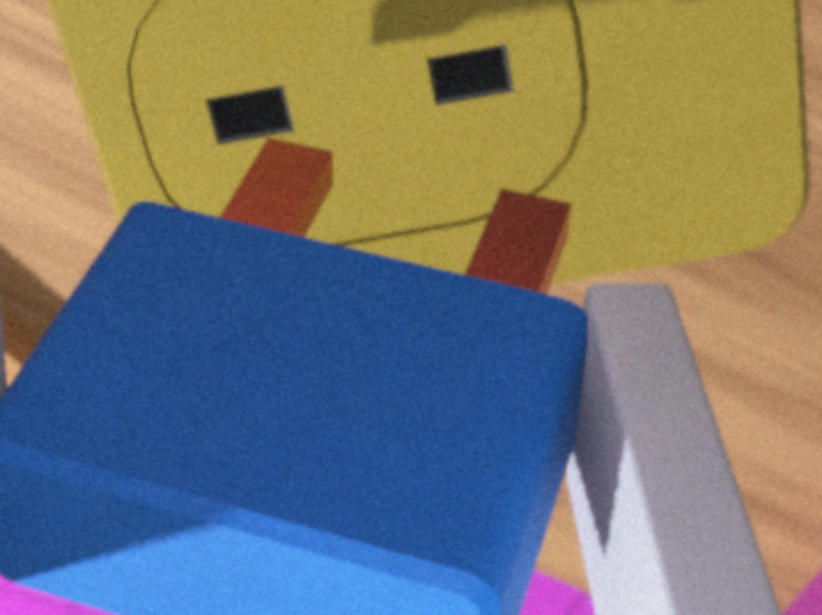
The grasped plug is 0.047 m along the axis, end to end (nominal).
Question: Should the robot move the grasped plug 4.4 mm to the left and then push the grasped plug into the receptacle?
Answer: No. Tilt the grasped plug's rear end 22° to the right and 3° nearer to the camera, pivoting on its tip. Roll it 12° anticlockwise, as seen from its rear end. Then make that move, and slide it straight in.

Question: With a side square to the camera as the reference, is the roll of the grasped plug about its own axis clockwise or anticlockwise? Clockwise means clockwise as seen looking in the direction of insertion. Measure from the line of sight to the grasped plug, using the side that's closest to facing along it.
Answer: anticlockwise

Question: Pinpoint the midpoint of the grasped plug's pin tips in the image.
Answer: (416, 183)

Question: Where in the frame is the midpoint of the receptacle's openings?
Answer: (359, 95)

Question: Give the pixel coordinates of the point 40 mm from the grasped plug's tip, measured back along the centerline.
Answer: (256, 511)

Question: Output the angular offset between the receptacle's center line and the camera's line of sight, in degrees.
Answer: 32°

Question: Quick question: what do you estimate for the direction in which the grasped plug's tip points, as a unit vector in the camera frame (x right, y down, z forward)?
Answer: [0.35, -0.58, 0.74]

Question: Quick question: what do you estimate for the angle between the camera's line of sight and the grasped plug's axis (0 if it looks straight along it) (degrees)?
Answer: 42°

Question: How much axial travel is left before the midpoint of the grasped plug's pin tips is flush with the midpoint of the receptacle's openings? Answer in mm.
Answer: 16.1 mm

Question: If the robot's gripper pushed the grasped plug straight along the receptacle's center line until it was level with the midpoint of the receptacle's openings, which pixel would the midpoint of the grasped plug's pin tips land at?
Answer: (404, 90)

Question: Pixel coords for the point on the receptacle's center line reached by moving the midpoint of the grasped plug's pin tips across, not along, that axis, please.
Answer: (368, 189)
